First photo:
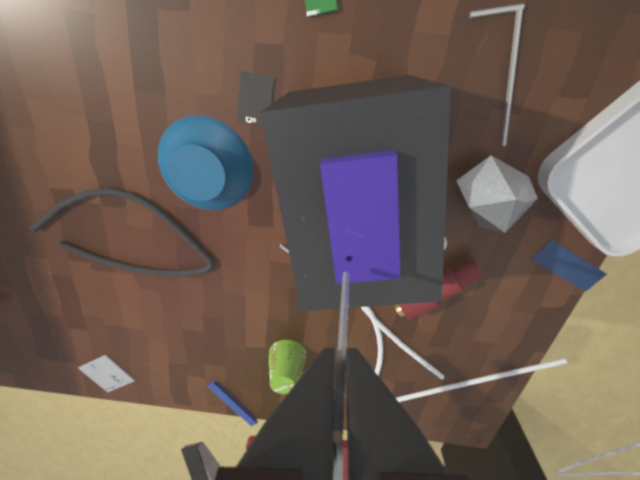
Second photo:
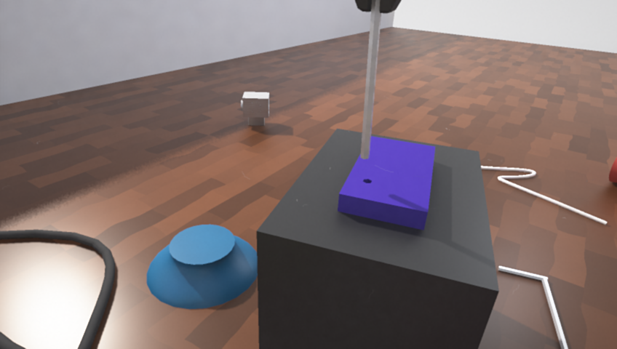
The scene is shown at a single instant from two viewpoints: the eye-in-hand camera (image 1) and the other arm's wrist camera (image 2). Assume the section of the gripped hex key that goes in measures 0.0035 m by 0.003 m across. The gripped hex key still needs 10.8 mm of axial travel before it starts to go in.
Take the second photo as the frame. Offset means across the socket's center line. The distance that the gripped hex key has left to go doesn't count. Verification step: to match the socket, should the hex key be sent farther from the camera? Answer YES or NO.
YES
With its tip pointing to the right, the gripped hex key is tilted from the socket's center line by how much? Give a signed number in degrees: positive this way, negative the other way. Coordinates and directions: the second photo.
+2
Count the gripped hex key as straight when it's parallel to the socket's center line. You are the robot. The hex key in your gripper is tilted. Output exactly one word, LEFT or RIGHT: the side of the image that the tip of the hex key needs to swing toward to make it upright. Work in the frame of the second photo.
LEFT
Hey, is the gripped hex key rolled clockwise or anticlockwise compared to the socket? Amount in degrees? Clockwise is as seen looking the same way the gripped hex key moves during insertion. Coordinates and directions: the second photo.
Hard to tell from this view: probably between 33 degrees clockwise and 6 degrees anticlockwise. I'd look again from closer, or from another side.
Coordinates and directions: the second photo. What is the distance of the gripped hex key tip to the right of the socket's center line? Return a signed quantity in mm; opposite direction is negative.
-2.2
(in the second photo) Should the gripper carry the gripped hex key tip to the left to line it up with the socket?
No
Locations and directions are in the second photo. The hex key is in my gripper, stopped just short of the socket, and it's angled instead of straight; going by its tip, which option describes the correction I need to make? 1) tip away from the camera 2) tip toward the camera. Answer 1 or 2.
1
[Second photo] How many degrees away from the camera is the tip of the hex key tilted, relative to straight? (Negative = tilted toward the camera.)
-2°
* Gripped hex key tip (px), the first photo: (346, 274)
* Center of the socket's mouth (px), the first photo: (349, 258)
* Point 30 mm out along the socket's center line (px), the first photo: (351, 296)
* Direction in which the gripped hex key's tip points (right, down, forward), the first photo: [0.10, -0.46, 0.88]
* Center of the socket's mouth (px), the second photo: (367, 181)
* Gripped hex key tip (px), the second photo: (364, 157)
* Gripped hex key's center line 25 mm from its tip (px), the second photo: (369, 94)
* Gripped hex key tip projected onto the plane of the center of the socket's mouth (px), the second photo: (361, 182)
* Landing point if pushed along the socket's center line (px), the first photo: (345, 262)
